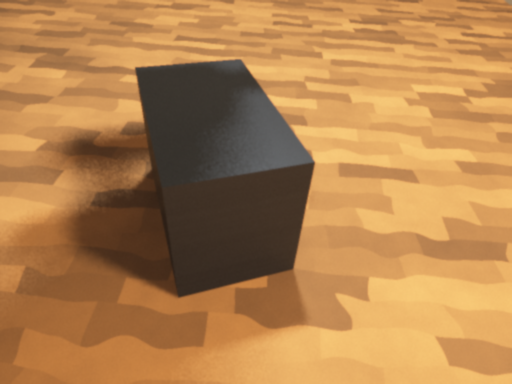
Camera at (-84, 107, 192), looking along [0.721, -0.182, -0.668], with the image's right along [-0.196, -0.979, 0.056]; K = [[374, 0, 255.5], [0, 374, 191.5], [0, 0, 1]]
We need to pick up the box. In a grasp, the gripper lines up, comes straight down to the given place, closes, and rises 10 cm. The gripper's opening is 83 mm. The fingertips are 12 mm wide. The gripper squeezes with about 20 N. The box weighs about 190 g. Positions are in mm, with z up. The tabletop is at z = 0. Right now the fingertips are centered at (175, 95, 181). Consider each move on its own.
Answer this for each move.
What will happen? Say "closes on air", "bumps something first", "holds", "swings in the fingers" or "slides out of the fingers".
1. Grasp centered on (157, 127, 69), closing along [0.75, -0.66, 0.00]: slides out of the fingers
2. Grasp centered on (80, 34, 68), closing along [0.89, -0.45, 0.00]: slides out of the fingers
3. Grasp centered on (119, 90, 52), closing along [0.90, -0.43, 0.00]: bumps something first
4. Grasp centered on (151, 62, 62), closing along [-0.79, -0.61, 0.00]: slides out of the fingers
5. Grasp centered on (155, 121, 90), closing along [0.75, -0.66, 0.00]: closes on air
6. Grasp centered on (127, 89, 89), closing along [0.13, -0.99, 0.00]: closes on air
